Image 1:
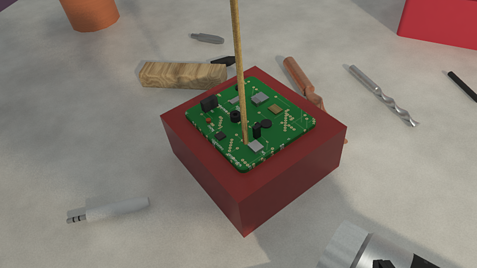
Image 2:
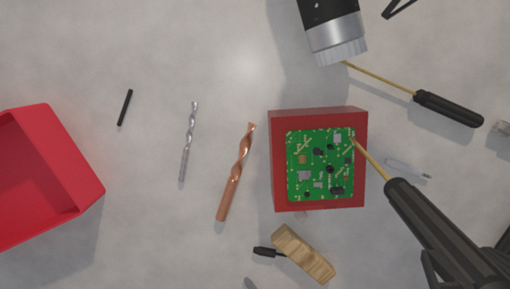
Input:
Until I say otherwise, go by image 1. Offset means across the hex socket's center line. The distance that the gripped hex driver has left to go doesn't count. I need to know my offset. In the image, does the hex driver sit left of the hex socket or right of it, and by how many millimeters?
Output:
Right of it, 4 mm
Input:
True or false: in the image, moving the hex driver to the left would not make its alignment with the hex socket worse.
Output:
True
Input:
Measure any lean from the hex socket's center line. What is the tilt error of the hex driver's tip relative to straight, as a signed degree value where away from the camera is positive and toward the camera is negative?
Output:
-5°
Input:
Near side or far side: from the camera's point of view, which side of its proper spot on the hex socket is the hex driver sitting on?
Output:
Near side
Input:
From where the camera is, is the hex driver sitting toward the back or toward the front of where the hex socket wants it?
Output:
front
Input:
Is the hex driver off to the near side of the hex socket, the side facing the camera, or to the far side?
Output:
near
